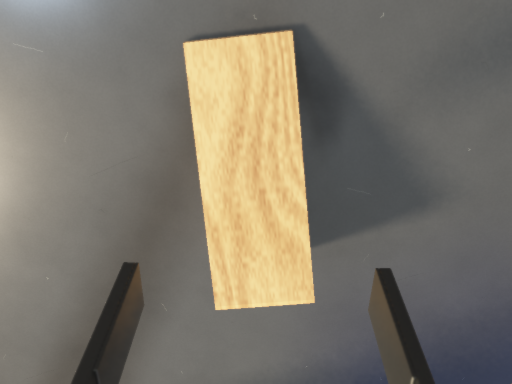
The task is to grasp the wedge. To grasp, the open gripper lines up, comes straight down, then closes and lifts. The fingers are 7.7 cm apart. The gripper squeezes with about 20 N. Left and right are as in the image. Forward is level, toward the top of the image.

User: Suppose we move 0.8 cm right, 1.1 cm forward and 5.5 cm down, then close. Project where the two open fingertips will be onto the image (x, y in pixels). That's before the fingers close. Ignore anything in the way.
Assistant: (186, 181) and (366, 185)

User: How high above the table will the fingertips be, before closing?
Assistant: 1.6 cm

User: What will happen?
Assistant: It's held firmly, and lifts cleanly.

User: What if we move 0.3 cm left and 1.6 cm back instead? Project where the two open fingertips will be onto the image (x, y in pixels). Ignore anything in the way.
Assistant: (138, 319) and (357, 324)
